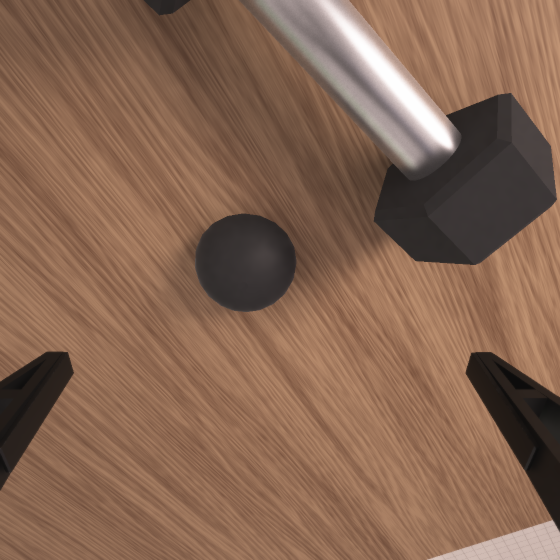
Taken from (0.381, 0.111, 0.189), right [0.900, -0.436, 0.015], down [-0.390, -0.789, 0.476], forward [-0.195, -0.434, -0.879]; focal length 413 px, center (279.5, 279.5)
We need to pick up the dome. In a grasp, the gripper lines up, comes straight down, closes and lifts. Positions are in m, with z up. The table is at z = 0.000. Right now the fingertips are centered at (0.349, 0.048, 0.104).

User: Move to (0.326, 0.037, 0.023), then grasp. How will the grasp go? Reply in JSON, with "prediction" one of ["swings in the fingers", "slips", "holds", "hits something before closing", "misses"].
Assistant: {"prediction": "slips"}

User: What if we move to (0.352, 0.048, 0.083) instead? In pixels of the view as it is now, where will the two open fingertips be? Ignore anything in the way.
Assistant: (107, 314) and (447, 315)

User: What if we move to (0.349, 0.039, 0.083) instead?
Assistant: (118, 338) and (447, 339)
